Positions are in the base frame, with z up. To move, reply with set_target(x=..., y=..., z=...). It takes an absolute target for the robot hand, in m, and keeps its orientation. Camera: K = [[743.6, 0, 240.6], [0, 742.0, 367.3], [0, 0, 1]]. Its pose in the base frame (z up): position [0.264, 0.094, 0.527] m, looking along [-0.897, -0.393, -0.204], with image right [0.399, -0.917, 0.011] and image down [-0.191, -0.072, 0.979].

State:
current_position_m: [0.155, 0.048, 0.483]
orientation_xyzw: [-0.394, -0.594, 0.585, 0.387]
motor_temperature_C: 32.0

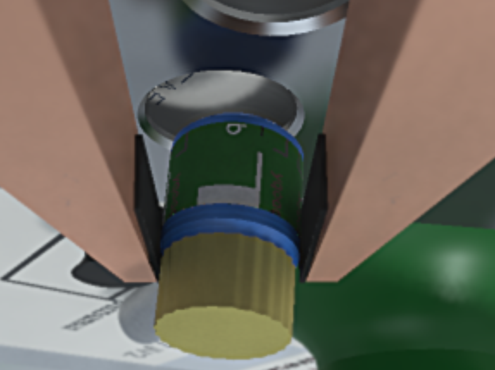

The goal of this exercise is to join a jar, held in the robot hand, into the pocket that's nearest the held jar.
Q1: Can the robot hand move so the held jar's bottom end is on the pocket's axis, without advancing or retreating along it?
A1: set_target(x=0.149, y=0.049, z=0.483)
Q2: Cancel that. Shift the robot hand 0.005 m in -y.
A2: set_target(x=0.155, y=0.043, z=0.483)
